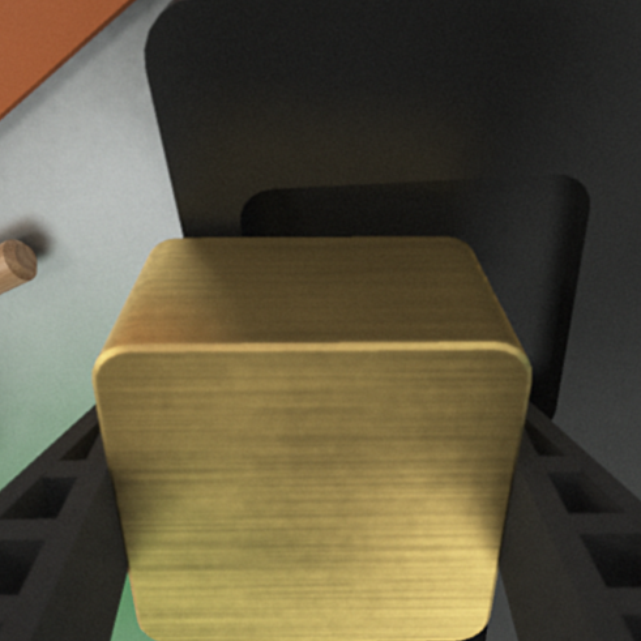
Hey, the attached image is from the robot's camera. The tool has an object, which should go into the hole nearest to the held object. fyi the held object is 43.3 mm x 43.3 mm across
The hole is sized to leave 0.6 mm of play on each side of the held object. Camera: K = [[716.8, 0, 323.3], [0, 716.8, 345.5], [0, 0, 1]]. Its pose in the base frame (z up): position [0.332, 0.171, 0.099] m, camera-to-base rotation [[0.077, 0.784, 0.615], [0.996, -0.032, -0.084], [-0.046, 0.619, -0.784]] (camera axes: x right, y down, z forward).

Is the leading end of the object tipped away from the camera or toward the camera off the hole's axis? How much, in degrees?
Away, 8.2 degrees

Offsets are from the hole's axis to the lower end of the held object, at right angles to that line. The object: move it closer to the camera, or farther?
Closer

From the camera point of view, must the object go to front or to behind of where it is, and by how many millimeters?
To front, 6.1 mm

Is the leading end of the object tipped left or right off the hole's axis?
Left

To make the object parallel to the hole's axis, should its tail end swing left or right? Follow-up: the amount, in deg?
Left, 3.8 degrees

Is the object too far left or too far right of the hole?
left

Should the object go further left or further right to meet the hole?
right

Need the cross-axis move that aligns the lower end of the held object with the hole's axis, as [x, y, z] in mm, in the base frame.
[-5.4, 14.4, 0.0]

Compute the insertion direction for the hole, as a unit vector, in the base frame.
[0.00, 0.00, -1.00]

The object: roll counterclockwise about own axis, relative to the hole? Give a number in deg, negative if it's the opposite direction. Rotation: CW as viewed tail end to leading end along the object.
-4.4

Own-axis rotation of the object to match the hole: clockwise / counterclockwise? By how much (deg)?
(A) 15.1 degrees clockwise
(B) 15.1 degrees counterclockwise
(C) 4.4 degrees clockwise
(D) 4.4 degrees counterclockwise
D

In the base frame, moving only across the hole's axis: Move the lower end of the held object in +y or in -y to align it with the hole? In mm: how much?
+y, 14.4 mm
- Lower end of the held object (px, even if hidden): (312, 377)
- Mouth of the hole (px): (411, 325)
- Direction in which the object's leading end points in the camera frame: [-0.02, -0.50, 0.87]
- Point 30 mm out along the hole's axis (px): (425, 489)
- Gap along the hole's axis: 4.3 mm
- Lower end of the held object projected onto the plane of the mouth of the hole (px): (314, 358)
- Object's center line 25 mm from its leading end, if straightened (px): (300, 517)
